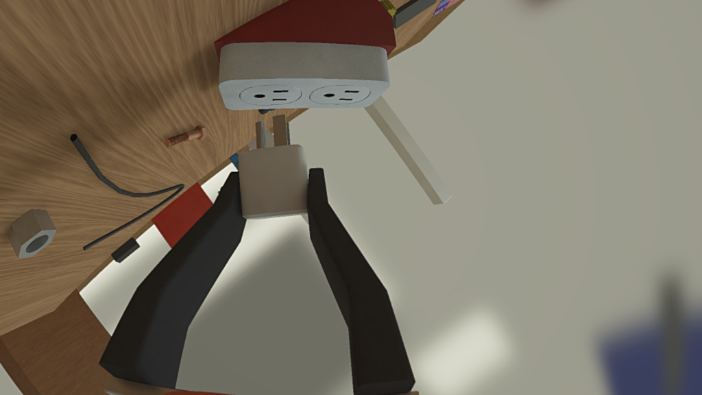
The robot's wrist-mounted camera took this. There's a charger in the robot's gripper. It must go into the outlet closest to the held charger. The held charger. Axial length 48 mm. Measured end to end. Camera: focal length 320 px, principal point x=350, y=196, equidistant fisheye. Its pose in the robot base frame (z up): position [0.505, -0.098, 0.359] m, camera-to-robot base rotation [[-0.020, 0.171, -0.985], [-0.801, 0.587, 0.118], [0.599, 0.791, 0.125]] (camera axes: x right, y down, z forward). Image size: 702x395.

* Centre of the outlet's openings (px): x=270, y=95
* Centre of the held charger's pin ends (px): x=271, y=120
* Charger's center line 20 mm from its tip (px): x=273, y=158
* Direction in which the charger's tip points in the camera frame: [-0.11, -0.99, 0.08]
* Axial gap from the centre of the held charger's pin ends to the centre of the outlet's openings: 15.1 mm
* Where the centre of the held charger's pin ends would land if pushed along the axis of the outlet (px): x=270, y=92
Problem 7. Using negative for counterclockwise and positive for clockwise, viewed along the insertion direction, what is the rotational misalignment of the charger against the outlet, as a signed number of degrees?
-12°
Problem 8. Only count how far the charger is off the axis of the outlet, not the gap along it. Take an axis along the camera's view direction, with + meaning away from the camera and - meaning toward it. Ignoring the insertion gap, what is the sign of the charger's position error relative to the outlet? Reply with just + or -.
-
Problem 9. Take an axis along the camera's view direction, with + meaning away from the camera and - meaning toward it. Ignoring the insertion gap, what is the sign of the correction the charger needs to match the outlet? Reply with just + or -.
+
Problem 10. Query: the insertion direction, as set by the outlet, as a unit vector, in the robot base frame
[-0.20, -0.53, -0.83]
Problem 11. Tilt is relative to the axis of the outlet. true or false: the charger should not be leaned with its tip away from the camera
true
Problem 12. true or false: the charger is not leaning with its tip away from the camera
false
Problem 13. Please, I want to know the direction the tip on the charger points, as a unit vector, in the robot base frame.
[-0.25, -0.48, -0.84]
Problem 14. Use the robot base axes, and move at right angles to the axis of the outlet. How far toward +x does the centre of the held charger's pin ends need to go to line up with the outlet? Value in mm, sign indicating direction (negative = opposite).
-4.3
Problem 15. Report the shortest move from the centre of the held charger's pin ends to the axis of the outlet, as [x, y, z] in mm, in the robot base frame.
[-4.3, 1.5, 0.0]
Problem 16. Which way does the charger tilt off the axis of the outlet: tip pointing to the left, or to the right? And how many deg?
2 degrees left
